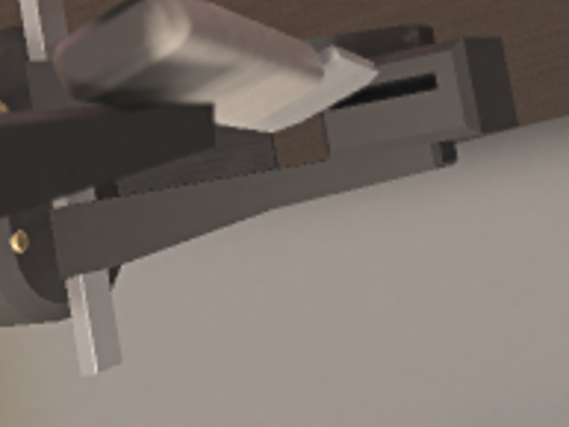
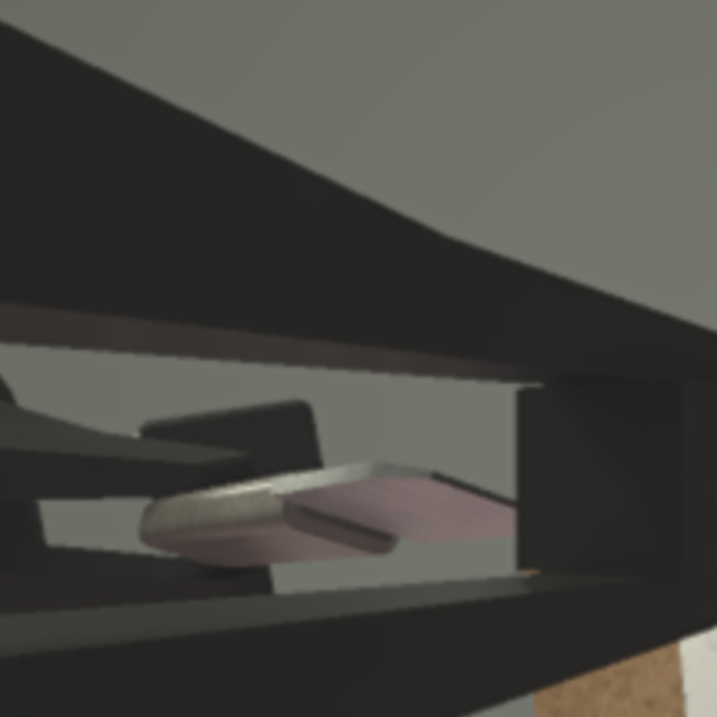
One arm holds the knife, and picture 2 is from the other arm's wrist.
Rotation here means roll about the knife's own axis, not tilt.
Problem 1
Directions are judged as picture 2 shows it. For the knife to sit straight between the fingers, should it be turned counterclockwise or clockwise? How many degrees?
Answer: counterclockwise, 29 degrees

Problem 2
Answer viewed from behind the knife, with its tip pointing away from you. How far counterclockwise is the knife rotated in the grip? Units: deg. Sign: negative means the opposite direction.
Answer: 29

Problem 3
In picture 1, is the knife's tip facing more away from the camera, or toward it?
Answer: away

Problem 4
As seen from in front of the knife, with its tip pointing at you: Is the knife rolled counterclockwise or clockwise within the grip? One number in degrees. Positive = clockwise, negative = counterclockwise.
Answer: 29
